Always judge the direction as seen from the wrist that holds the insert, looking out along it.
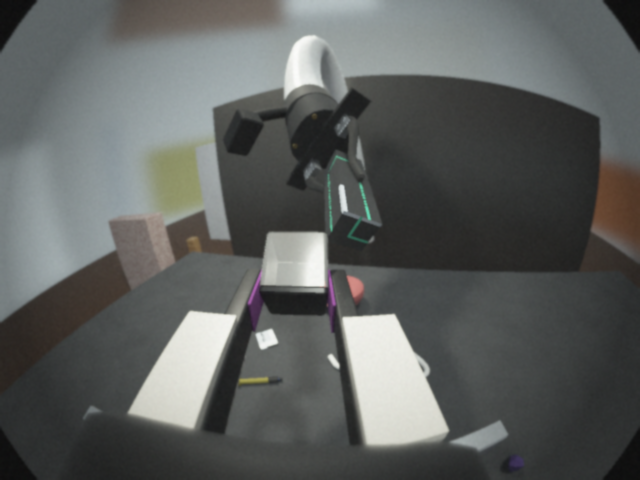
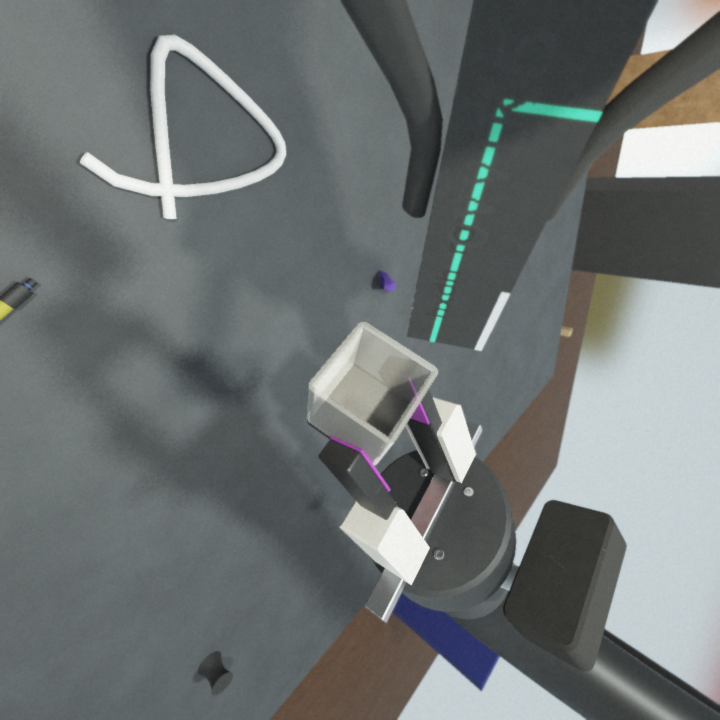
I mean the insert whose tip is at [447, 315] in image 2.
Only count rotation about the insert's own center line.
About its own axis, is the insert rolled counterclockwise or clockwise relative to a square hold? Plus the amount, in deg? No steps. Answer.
Clockwise, 11°

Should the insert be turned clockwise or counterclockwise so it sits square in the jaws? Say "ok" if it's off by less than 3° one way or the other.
Counterclockwise

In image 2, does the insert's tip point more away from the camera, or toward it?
Away
